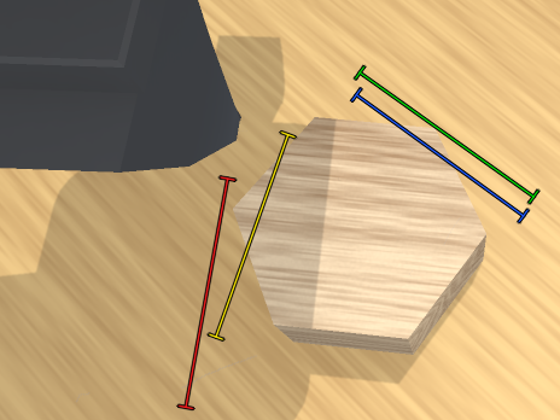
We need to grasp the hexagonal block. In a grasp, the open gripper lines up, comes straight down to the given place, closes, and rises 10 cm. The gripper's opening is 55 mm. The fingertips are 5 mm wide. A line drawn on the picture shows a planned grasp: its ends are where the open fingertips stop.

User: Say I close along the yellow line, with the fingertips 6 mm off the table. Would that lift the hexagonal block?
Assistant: No.
